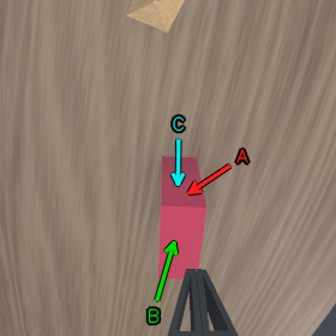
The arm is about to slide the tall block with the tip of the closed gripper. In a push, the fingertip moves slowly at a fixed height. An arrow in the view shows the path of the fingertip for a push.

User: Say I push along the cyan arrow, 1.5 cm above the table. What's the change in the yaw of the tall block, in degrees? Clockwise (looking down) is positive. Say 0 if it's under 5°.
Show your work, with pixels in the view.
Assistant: The push goes from [178, 140] to [178, 184].
In the view, it goes mostly down.
The center of mass is at [178, 213]. Projected to the push's height, it's at [177, 198].
The push's line passes through the center of mass.
Pushing down, through the center of mass, slides it with almost no turn.
Answer: 0
